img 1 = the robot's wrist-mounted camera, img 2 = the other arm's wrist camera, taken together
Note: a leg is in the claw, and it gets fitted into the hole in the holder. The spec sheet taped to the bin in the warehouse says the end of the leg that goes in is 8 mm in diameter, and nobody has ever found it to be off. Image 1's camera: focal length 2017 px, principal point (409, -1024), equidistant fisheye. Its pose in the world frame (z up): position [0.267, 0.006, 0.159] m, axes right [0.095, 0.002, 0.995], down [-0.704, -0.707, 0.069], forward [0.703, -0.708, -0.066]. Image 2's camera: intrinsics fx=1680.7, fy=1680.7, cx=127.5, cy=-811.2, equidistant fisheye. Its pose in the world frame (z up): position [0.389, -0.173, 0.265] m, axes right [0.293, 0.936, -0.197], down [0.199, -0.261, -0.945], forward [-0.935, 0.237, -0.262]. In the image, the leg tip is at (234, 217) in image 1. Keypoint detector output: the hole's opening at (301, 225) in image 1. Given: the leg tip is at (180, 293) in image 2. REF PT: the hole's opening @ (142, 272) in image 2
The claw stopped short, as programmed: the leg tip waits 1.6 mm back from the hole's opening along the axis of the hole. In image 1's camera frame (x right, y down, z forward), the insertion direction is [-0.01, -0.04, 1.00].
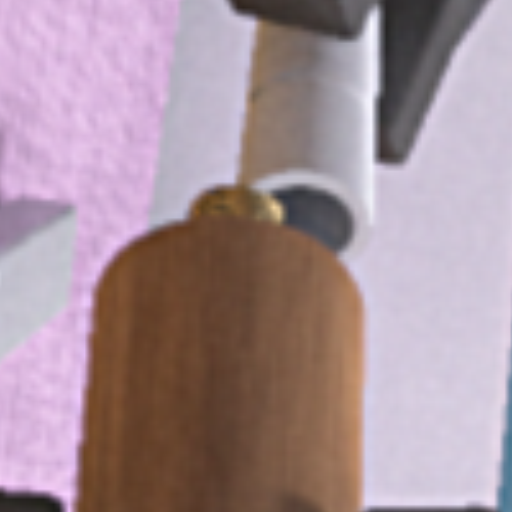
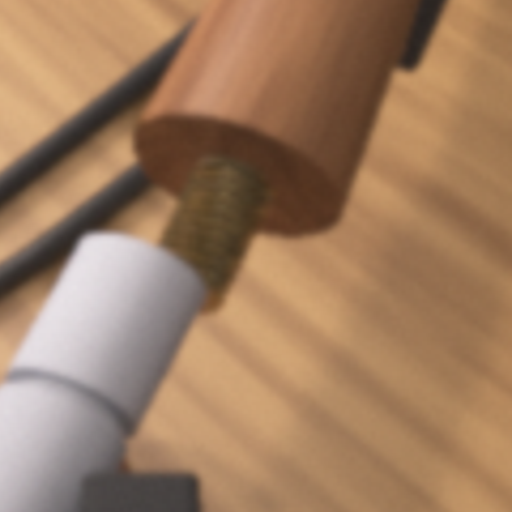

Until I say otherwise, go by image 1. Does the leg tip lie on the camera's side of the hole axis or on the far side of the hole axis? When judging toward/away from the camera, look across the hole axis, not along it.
Camera's side
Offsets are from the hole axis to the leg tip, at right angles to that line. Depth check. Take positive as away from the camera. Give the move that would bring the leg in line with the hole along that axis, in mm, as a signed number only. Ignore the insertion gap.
+1
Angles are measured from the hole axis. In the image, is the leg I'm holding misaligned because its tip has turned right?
No
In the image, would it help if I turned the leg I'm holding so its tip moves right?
Yes
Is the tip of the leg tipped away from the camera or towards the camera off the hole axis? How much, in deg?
0°
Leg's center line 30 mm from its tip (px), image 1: (219, 462)
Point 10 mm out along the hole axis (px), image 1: (296, 299)
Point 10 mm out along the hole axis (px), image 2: (188, 184)
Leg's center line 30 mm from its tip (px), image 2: (299, 41)
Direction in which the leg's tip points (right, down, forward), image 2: [-0.40, 0.42, -0.81]
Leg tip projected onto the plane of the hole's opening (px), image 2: (172, 308)
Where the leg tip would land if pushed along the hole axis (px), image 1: (235, 206)
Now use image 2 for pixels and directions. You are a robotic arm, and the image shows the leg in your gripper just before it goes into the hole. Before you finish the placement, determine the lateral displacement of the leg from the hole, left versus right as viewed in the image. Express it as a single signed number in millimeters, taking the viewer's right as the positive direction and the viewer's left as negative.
+4 mm
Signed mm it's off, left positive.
-4 mm
